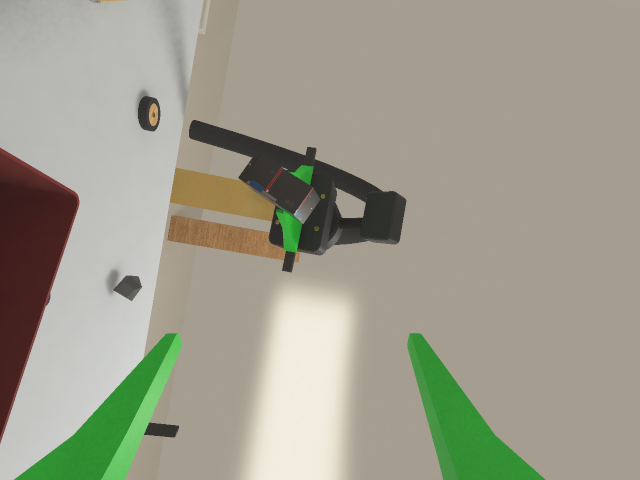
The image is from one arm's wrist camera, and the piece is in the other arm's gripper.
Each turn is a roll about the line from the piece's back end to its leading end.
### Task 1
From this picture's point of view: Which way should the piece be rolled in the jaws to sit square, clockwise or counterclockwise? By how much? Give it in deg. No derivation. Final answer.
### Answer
24° counterclockwise
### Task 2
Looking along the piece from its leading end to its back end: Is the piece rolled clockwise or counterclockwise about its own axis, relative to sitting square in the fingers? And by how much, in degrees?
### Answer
24° clockwise
